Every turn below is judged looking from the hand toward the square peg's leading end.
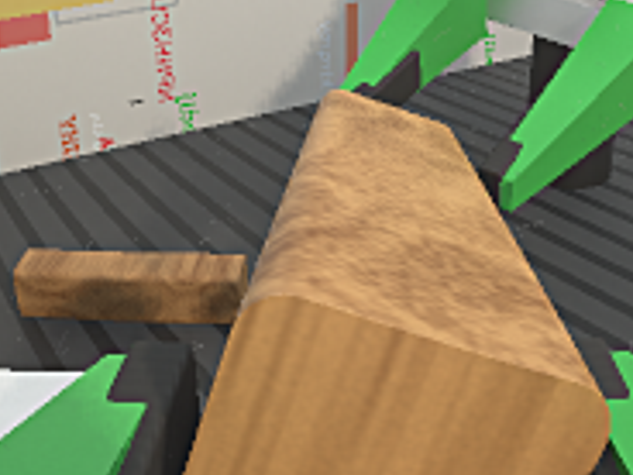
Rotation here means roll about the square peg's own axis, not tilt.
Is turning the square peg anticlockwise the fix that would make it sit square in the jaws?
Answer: yes
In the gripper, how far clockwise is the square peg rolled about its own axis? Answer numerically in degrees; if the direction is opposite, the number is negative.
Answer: 20
